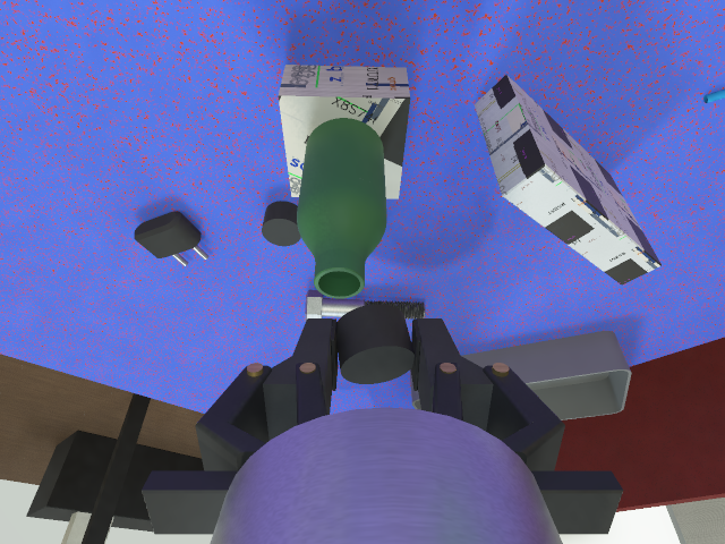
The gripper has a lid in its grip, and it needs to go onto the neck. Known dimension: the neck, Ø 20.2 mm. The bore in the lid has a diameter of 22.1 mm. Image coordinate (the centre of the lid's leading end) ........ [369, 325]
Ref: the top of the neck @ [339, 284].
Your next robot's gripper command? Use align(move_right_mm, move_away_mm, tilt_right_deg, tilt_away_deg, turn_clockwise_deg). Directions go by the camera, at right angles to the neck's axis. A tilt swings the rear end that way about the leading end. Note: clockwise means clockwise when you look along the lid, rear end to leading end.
align(-11.9, -1.4, -9, 1, 0)
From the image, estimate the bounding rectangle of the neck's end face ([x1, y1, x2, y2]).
[314, 268, 363, 298]
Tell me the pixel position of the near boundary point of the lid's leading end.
[371, 304]
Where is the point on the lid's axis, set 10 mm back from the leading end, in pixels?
[374, 348]
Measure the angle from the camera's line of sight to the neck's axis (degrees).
53°
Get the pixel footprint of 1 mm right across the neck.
2.5
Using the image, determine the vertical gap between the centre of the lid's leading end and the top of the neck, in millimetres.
17.7 mm
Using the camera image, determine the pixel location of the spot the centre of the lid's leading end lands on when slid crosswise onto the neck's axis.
[337, 322]
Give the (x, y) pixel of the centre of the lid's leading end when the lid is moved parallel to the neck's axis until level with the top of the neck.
[369, 287]
